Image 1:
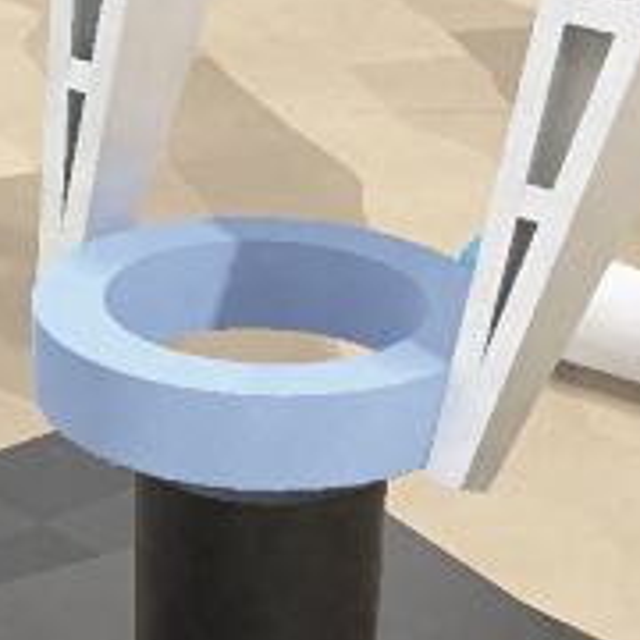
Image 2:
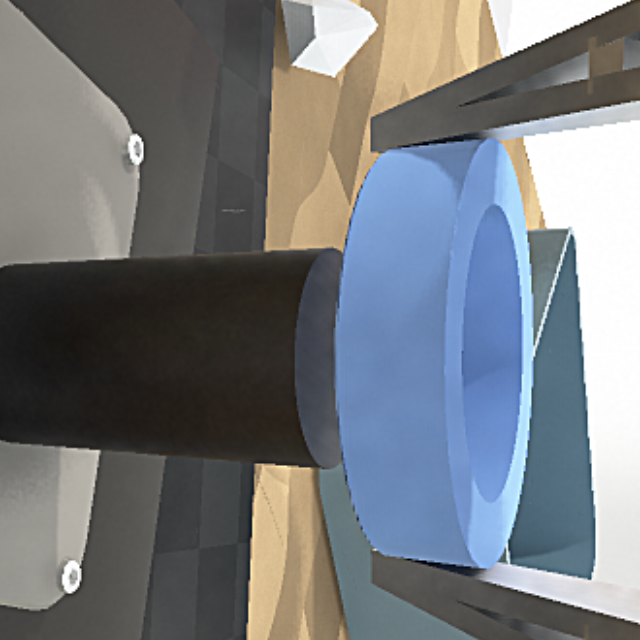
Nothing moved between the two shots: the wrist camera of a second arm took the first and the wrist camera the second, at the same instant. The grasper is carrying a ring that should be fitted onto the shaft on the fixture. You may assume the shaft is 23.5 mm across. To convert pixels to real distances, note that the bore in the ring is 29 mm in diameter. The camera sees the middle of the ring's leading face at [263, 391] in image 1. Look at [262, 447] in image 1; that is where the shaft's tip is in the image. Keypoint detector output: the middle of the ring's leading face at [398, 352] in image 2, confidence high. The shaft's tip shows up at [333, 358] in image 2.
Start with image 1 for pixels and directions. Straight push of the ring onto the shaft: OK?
Yes. It's lined up and straight, so guide it straight on.
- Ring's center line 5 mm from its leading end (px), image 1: [265, 339]
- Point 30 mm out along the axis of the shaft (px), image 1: [273, 123]
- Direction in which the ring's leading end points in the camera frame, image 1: [-0.03, 0.82, 0.58]
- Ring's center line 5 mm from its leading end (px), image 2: [452, 353]
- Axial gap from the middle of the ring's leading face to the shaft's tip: 6 mm
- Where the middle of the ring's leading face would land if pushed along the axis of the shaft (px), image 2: [336, 351]
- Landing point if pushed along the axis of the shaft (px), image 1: [261, 452]
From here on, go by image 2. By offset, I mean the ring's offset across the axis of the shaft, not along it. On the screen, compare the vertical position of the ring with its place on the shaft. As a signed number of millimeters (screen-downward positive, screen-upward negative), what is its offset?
-1 mm
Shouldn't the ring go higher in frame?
No
